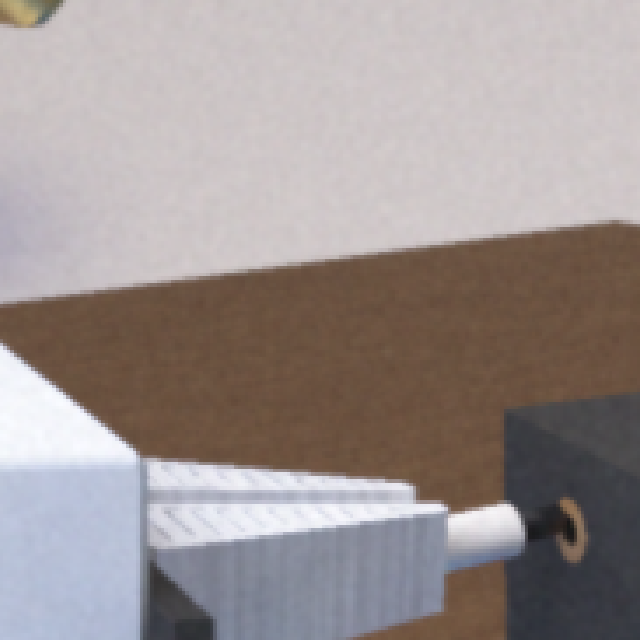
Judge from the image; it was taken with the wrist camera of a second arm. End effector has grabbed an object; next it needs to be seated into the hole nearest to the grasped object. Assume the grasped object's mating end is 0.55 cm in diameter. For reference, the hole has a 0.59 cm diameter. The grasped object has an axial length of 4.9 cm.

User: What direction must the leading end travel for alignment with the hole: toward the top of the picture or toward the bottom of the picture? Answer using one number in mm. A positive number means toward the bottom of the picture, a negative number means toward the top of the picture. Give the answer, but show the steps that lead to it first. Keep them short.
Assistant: Leading end at x=562, y=517, hole at x=569, y=530
Gap along the axis ≈ 0.3 mm
Pushed straight in, it lands at x=564, y=517
Its miss has a component of 13.5 px toward the top of the picture
Scale that way ≈ 5.6 px/mm
Offset = 13.5 / 5.6 = 2.4 mm
=> 2.4
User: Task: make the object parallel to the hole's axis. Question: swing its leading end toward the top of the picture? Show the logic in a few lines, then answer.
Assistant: Leading end at x=562, y=517
20 mm back along its center line: x=466, y=539
If it were straight, that would be at x=463, y=533
The difference has a component of 7.0 px toward the bottom of the picture
At about 5.76 px/mm, that's 7.0 / 5.76 = 1.2 mm
Its back end leans asin(1.2 / 20) = 3° that way, so its leading end points toward the top of the picture
=> no
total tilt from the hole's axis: 4°
